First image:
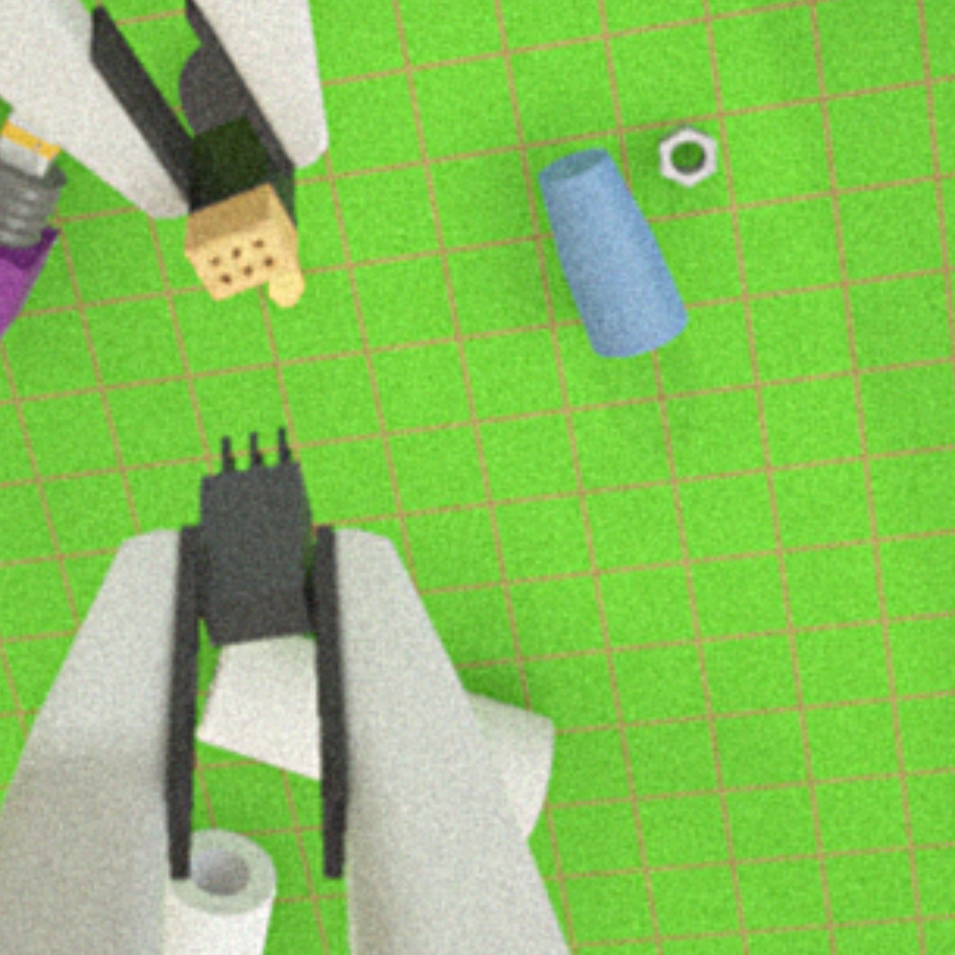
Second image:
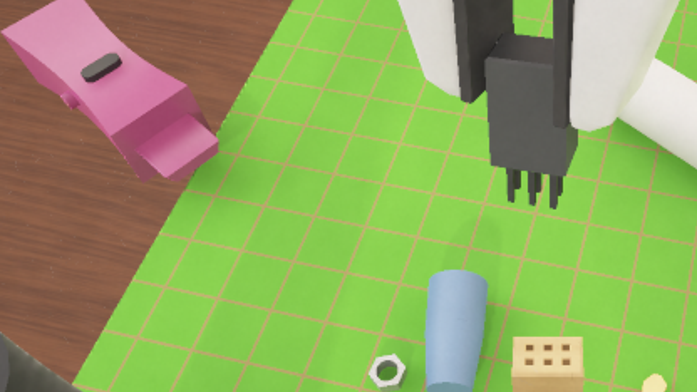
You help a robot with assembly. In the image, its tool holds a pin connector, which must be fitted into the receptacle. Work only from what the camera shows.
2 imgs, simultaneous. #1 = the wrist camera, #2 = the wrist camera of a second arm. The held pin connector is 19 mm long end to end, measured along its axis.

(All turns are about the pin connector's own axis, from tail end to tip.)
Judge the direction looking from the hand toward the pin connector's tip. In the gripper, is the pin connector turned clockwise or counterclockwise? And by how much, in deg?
12° counterclockwise
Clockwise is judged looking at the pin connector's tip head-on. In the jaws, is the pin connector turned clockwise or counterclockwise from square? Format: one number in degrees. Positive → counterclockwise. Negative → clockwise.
-12
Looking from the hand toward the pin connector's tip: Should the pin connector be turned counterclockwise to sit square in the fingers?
No
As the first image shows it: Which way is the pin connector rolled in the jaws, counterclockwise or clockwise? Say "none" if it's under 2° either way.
Counterclockwise
